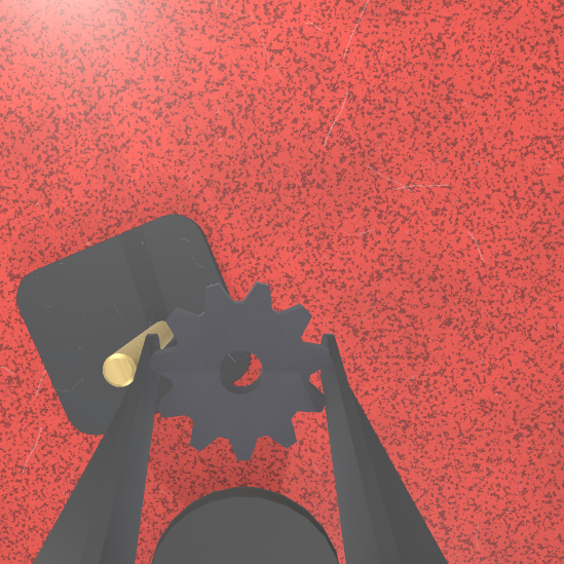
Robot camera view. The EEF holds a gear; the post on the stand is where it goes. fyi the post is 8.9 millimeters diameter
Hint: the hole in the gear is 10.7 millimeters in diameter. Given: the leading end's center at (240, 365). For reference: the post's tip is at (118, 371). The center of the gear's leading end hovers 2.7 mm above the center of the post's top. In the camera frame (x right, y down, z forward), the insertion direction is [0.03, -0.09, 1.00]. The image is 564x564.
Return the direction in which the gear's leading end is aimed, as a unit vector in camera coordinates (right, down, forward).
[0.00, -0.08, 1.00]

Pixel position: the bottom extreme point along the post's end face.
(118, 384)

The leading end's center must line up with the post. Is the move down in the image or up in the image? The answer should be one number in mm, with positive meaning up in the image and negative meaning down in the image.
-2.3

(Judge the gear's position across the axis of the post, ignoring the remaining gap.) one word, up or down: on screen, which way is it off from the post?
up

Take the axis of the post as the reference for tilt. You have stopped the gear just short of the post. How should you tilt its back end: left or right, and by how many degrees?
Left, 2°

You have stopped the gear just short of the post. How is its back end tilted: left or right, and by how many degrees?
Right, 2°

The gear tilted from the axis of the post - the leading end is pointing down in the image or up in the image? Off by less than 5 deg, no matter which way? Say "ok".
ok

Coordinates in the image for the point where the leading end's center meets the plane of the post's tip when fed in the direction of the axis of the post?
(240, 363)

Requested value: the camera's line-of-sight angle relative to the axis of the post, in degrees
21

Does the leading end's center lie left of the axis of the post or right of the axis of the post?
Right

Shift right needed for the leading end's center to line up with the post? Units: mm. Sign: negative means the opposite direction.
-31.9
